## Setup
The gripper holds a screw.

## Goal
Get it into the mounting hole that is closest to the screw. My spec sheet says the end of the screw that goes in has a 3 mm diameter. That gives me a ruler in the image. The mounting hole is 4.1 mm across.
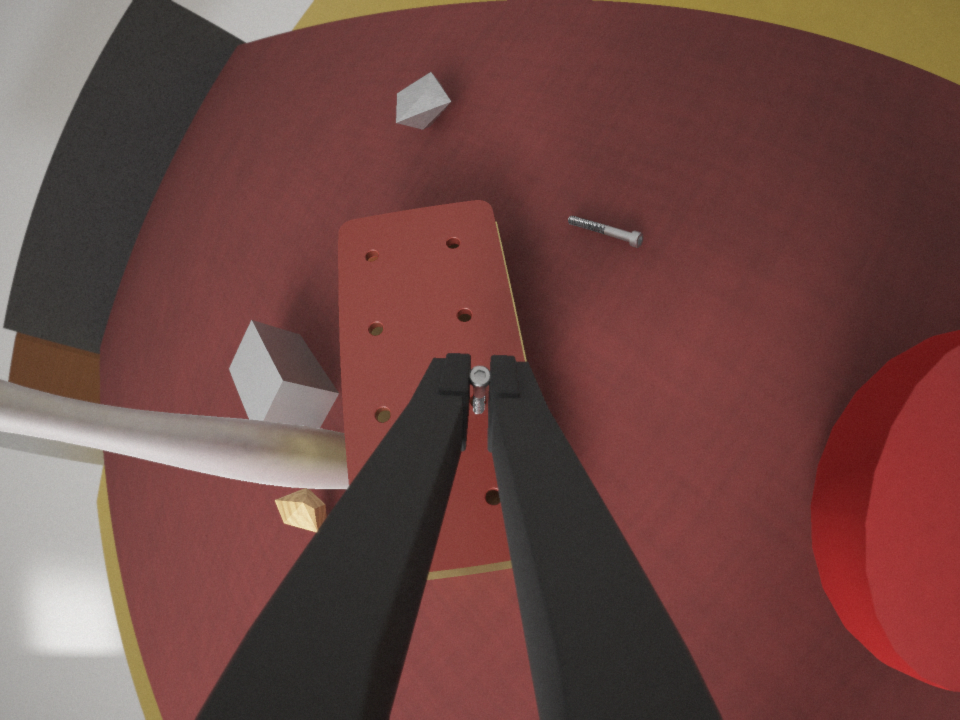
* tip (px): (478, 408)
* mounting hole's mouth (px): (478, 400)
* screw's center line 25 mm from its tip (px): (480, 375)
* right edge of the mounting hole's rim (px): (486, 399)
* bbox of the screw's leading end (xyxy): [472, 403, 484, 414]
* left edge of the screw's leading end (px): (472, 409)
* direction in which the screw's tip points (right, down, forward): [-0.01, 0.37, 0.93]
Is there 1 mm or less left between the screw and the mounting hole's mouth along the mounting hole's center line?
yes
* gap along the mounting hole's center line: 0.2 mm
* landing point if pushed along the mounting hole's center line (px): (478, 409)
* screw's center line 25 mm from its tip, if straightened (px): (475, 375)
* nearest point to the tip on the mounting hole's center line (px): (478, 400)
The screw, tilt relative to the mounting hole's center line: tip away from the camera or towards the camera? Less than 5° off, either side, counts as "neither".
neither
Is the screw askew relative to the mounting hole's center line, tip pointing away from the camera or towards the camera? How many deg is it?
away, 0.3°
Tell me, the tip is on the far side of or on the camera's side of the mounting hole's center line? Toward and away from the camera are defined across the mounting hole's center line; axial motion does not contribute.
camera's side
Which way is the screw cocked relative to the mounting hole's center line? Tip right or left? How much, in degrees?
left, 2.0°
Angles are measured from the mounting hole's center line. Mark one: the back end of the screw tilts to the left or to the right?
right
